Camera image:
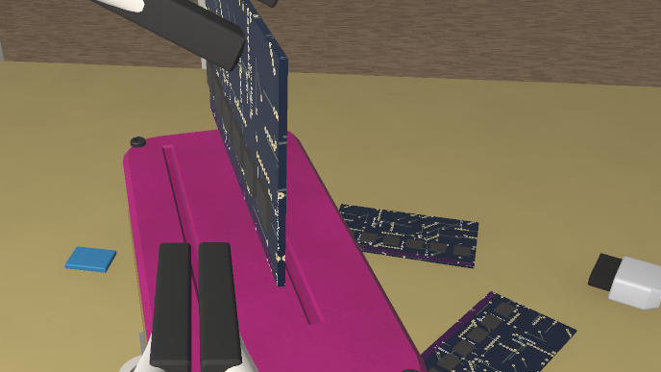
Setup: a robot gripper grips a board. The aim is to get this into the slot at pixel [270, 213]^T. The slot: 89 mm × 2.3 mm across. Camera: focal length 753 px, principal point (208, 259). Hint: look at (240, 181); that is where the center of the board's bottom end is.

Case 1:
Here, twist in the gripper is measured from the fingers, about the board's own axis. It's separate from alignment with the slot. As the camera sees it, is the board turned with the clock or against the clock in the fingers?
against

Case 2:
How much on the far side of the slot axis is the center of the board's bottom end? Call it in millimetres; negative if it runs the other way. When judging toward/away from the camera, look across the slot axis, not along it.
-2.4

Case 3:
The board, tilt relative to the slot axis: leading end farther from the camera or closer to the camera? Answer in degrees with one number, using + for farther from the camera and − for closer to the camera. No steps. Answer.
0

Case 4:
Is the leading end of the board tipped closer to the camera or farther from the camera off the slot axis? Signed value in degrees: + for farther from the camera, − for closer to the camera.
0

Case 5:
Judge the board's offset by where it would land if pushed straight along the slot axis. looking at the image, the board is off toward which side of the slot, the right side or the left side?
the left side

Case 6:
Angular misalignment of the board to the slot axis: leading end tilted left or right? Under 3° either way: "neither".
neither
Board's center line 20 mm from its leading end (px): (238, 108)
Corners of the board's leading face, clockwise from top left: (211, 112), (216, 111), (282, 280), (275, 281)
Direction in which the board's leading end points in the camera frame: [0.05, 0.81, 0.59]
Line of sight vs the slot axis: 57°
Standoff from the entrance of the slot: 11.1 mm
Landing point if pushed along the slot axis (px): (241, 218)
